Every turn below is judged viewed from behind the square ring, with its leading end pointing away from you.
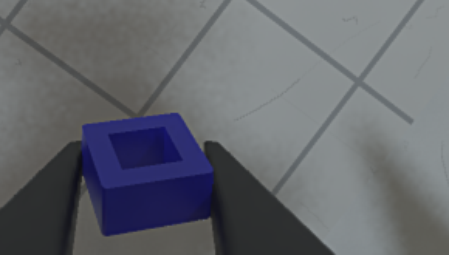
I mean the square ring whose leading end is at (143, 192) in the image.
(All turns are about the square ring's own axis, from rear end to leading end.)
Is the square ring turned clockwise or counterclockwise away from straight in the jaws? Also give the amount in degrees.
Counterclockwise, 16 degrees
